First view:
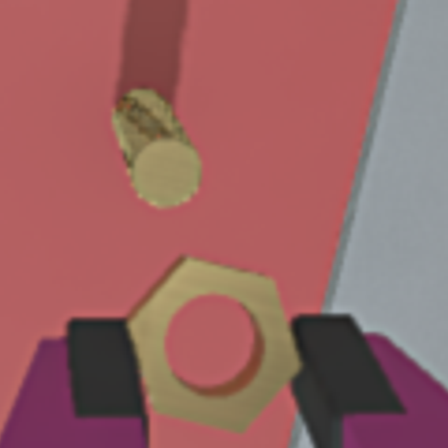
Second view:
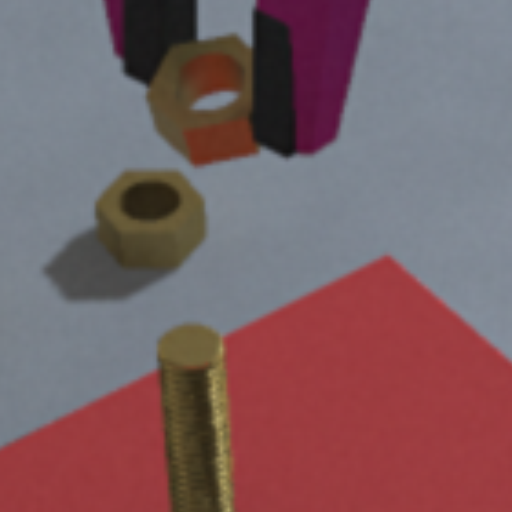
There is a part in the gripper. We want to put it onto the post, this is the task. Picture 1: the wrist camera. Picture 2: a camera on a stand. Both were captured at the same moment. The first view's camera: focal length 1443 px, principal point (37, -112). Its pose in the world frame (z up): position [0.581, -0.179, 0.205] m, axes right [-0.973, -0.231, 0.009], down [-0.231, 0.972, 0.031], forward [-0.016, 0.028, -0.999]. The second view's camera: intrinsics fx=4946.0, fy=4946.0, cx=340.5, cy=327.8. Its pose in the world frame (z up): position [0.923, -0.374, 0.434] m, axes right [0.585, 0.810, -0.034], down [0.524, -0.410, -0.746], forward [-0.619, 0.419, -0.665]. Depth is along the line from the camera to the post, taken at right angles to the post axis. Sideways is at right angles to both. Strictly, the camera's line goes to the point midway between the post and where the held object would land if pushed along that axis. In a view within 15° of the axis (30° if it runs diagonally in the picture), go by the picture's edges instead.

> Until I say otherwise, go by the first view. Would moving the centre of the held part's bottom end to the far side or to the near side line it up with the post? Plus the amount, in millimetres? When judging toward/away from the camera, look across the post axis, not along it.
7.9 mm to the near side
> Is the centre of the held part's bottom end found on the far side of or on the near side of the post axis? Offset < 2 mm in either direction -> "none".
Far side
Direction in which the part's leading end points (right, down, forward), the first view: [0.01, 0.19, 0.98]
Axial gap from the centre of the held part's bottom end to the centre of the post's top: 28.0 mm
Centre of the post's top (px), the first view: (166, 172)
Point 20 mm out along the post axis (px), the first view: (187, 221)
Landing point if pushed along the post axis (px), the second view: (232, 305)
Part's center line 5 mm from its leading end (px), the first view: (212, 343)
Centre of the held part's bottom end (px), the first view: (205, 336)
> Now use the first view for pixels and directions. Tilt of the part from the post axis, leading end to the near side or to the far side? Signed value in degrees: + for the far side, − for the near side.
12
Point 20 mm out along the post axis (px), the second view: (180, 213)
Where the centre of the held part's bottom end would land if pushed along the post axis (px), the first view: (173, 247)
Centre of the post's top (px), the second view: (190, 344)
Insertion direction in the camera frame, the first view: [-0.01, -0.03, 1.00]
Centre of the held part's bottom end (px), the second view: (220, 120)
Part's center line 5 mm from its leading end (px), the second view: (212, 92)
